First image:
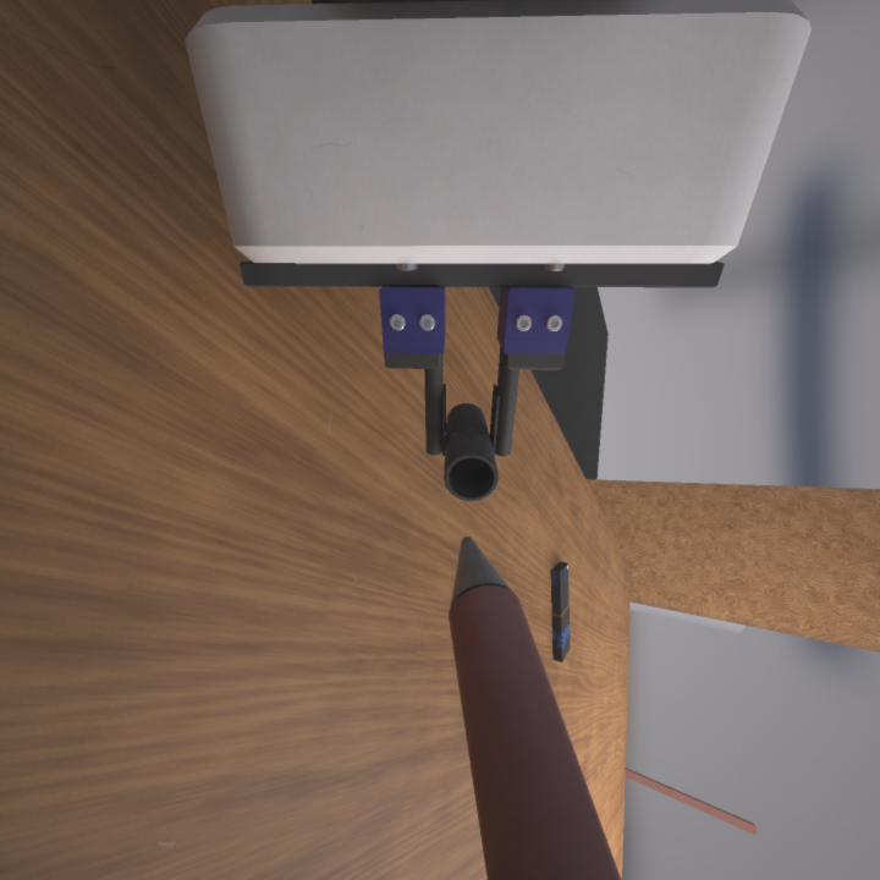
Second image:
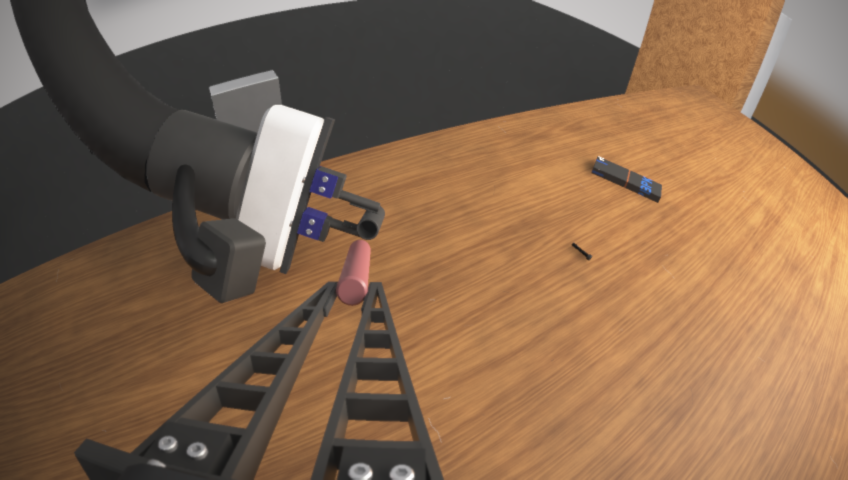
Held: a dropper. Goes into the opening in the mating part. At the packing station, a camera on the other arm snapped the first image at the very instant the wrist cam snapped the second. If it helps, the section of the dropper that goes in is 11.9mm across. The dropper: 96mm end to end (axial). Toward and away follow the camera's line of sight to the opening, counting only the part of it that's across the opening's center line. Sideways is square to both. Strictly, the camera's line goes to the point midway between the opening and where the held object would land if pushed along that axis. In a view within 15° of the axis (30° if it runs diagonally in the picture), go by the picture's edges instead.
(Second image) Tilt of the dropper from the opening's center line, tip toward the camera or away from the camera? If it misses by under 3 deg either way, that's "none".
away
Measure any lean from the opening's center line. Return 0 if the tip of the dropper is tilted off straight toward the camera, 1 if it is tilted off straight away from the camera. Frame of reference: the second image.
1
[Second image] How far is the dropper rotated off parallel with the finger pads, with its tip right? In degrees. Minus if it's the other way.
-6
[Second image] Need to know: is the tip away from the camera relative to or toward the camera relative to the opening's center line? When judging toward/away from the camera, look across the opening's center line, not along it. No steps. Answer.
away
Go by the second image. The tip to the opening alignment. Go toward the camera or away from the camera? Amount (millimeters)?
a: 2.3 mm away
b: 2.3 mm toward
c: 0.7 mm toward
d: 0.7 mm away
b
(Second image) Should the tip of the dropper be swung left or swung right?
It should be swung right.
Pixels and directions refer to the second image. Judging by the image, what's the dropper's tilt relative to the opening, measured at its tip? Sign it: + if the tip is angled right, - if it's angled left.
-3°
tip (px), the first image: (466, 540)
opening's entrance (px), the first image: (471, 478)
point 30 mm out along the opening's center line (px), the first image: (478, 550)
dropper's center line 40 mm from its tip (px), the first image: (527, 780)
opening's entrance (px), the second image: (367, 229)
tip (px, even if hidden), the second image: (361, 244)
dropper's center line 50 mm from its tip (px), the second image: (357, 263)
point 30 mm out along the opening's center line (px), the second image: (361, 242)
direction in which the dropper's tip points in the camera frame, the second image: [-0.11, -0.19, 0.98]
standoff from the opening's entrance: 26.9 mm
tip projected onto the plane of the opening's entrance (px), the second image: (366, 232)
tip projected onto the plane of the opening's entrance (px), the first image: (463, 478)
